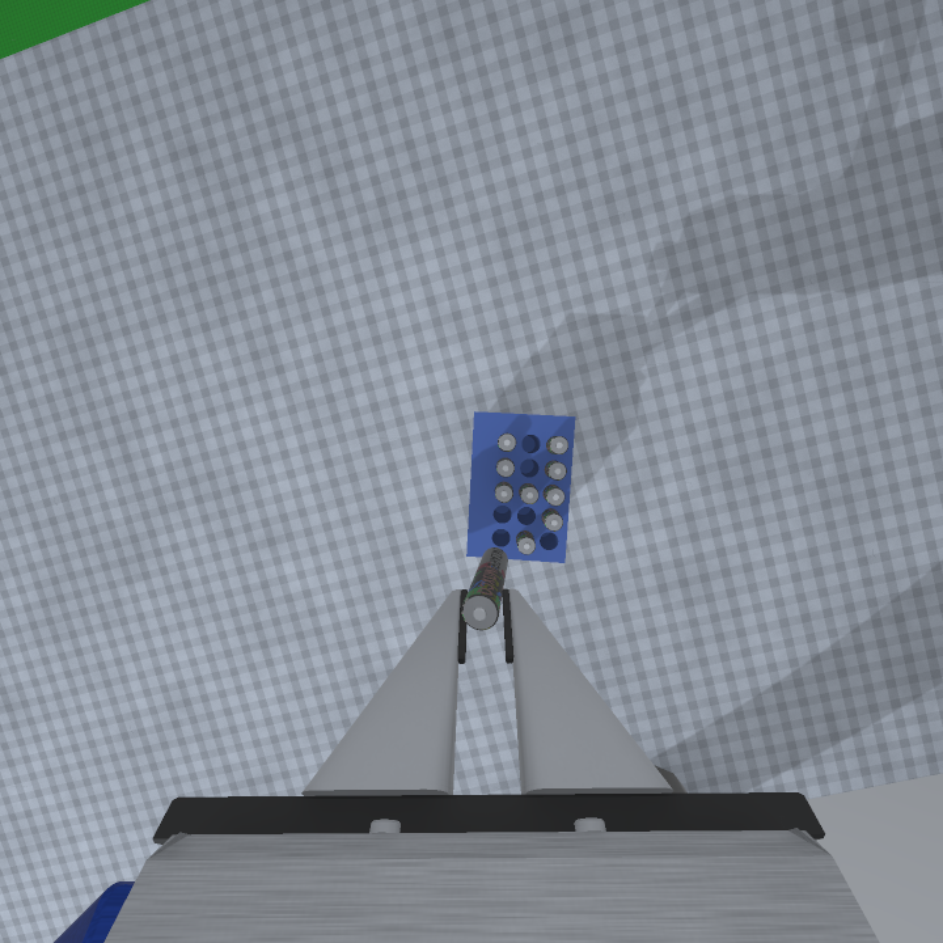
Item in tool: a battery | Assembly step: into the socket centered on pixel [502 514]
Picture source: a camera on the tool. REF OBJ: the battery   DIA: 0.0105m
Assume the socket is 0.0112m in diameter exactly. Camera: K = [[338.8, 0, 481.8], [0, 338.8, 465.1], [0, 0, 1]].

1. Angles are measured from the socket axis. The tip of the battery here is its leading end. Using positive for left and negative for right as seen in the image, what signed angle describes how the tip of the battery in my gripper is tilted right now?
-5°
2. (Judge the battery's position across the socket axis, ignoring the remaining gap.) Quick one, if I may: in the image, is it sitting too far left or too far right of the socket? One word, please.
left
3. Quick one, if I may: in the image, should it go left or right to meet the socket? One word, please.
right
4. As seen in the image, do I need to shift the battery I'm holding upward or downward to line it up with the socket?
upward
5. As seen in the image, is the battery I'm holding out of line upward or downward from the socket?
downward
